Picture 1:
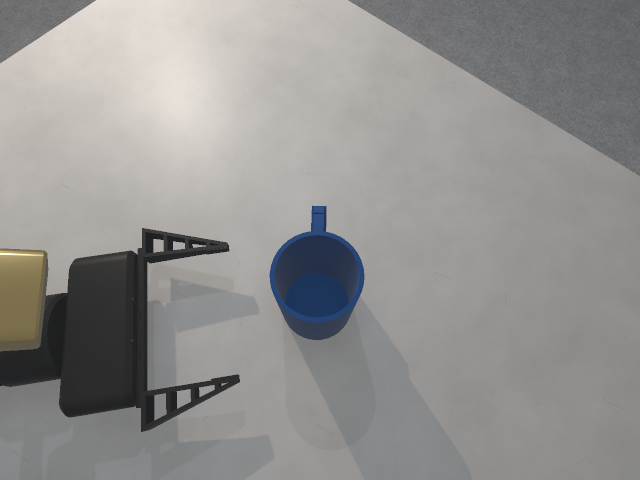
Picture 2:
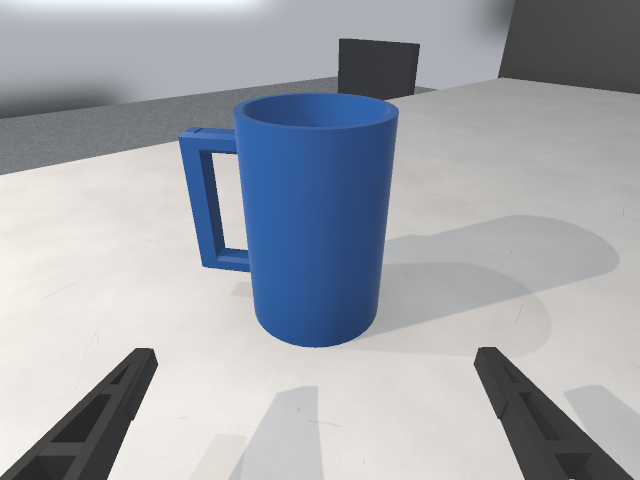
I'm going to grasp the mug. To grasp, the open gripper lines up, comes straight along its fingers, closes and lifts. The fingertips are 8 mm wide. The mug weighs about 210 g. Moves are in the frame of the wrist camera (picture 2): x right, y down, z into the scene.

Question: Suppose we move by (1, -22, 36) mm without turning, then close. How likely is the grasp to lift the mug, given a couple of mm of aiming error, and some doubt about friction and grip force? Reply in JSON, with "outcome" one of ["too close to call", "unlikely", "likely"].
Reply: {"outcome": "unlikely"}
